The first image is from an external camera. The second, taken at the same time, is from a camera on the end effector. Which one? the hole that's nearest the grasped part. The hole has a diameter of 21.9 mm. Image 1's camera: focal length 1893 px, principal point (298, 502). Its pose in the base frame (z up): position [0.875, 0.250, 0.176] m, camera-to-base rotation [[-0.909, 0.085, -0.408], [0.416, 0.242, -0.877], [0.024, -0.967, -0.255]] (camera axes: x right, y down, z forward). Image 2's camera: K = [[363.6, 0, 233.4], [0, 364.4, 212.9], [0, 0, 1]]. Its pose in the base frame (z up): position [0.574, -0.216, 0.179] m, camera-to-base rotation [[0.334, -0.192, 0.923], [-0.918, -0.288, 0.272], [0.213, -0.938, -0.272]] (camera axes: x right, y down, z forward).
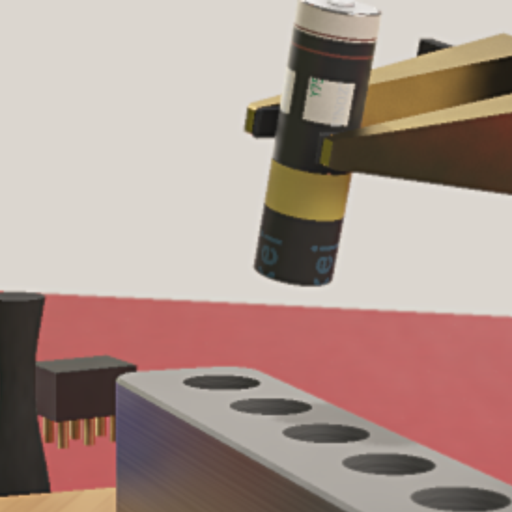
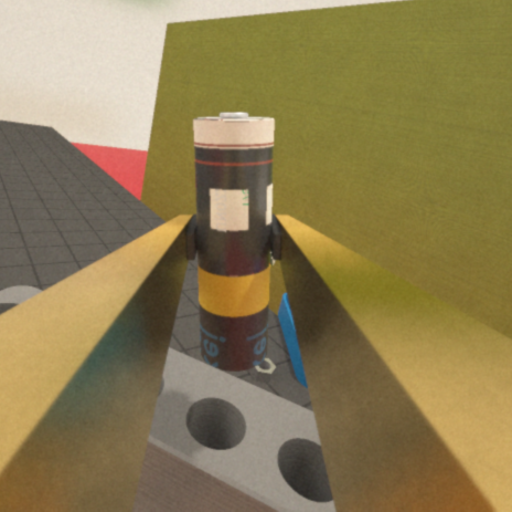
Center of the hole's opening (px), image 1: (270, 406)
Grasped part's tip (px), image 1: (292, 274)
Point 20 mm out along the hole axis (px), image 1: (272, 331)
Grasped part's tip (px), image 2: (233, 349)
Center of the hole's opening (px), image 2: (216, 421)
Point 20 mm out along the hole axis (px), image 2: (228, 375)
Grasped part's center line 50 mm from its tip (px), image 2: (233, 192)
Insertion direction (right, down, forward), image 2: [-0.21, 0.94, 0.27]
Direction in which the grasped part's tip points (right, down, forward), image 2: [0.00, 0.96, 0.27]
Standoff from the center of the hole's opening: 34.7 mm
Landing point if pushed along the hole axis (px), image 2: (212, 435)
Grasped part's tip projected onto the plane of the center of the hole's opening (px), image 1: (289, 404)
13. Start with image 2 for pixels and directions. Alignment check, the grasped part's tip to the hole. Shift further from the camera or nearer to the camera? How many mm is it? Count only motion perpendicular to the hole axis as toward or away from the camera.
Further, 5.9 mm
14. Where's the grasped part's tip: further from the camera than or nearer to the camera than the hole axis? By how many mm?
Nearer, 5.9 mm
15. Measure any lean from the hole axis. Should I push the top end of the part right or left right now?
Right
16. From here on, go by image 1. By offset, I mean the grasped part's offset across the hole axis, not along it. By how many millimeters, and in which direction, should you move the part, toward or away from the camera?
3.2 mm toward the camera
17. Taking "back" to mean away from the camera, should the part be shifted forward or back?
forward
